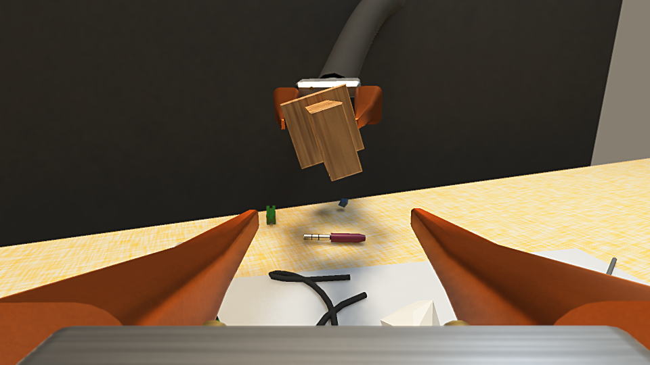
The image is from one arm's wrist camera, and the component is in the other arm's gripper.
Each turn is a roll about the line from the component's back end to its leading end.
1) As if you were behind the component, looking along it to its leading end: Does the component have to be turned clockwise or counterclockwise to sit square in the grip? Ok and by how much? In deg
16 degrees counterclockwise
